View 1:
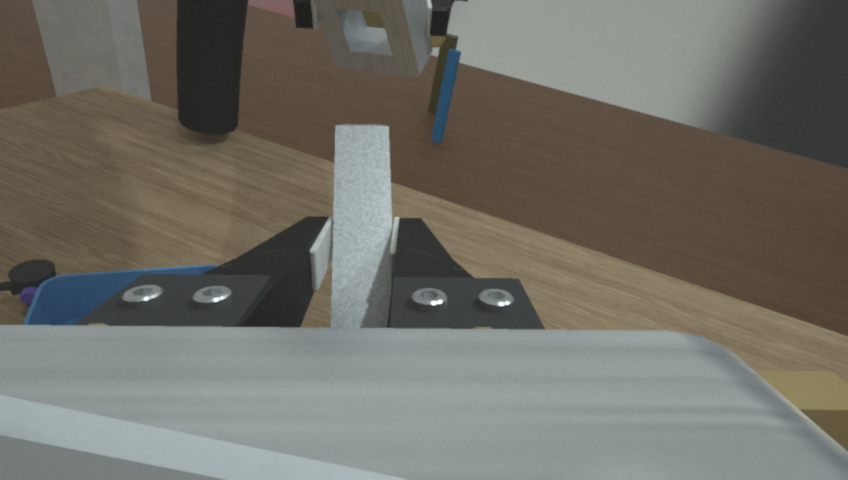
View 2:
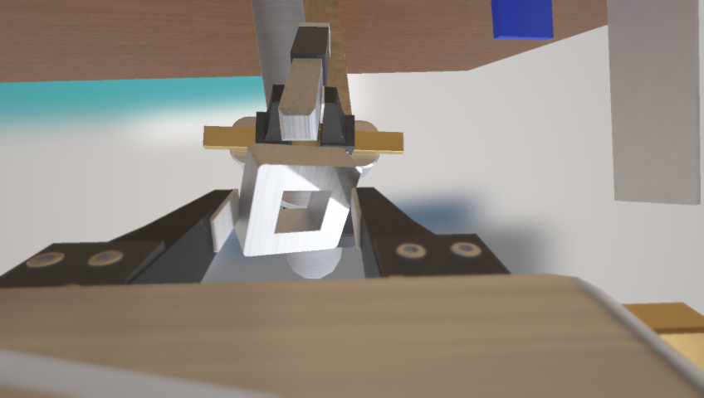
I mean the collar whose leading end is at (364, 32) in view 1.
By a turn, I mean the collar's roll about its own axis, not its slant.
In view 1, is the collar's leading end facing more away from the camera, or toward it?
toward

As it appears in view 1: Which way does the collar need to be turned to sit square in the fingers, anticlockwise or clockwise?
clockwise

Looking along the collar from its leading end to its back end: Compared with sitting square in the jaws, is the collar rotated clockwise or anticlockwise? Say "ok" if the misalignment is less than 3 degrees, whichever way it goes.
anticlockwise

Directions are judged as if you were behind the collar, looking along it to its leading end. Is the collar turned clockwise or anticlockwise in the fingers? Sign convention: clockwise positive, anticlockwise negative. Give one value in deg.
17

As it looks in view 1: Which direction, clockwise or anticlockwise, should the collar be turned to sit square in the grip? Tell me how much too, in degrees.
clockwise, 17 degrees
